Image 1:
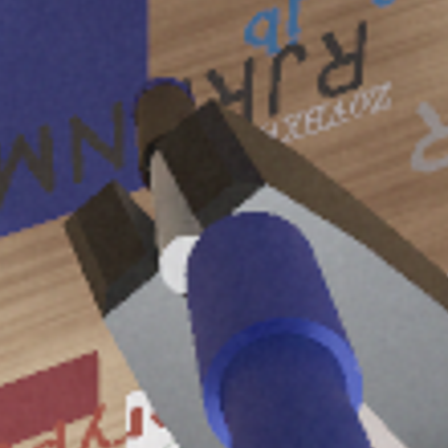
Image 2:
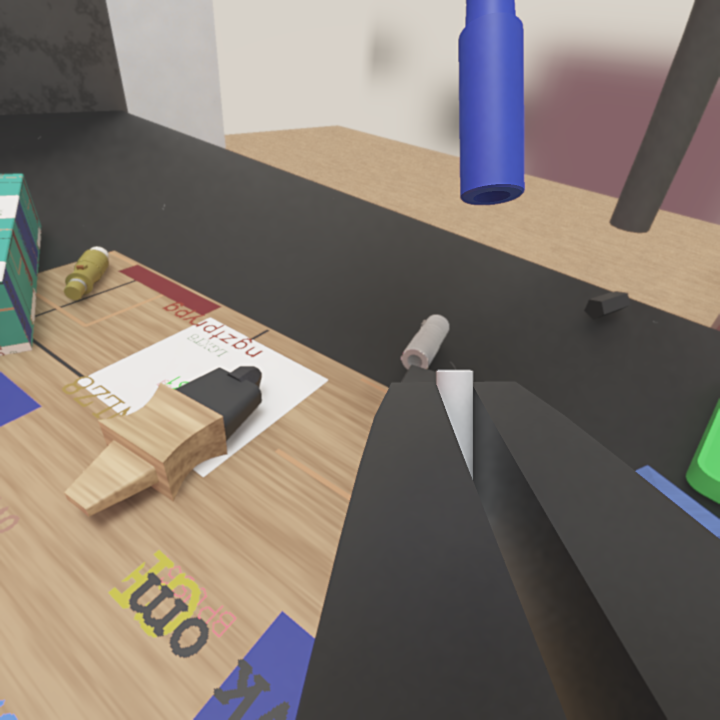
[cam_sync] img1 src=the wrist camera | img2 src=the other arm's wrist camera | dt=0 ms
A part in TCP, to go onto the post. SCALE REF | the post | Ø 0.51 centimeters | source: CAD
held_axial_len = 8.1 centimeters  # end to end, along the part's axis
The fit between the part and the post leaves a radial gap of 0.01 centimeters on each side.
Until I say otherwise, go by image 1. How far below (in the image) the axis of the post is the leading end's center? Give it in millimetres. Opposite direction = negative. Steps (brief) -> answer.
Leading end at (250, 274), post at (190, 265)
Gap along the axis ≈ 25.7 mm
Pushed straight on, it lands at (227, 192)
Its miss has a component of 73.1 px up in the image
Scale that way ≈ 11.81 px/mm
Offset = 73.1 / 11.81 = 6.2 mm
Answer: -6.2

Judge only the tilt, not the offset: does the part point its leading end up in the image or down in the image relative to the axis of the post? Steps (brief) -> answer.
Leading end at (250, 274)
30 mm back along its center line: (295, 438)
If it were straight, that would be at (292, 422)
The difference has a component of 16.1 px down in the image
At about 17.44 px/mm, that's 16.1 / 17.44 = 0.9 mm
Its tail end leans asin(0.9 / 30) = 2° that way, so its leading end points up in the image
Answer: up

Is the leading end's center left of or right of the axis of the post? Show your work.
Leading end at (250, 274), post at (190, 265)
Gap along the axis ≈ 25.7 mm
Pushed straight on, it lands at (227, 192)
Its miss has a component of 34.6 px right
Scale that way ≈ 12.04 px/mm
Offset = 34.6 / 12.04 = 2.9 mm
Answer: right

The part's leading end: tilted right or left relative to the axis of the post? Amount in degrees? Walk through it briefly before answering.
Leading end at (250, 274)
30 mm back along its center line: (295, 438)
If it were straight, that would be at (292, 422)
The difference has a component of 4.0 px right
At about 18.57 px/mm, that's 4.0 / 18.57 = 0.2 mm
Its tail end leans asin(0.2 / 30) = 0° that way
Answer: 0°
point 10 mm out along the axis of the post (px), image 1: (196, 298)
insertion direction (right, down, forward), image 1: [0.01, -0.37, 0.93]
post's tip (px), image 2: (454, 371)
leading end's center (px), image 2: (491, 196)
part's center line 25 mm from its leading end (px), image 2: (490, 23)
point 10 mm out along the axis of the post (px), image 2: (454, 301)
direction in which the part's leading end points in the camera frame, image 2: [0.02, 1.00, 0.04]
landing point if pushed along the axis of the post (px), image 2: (492, 369)
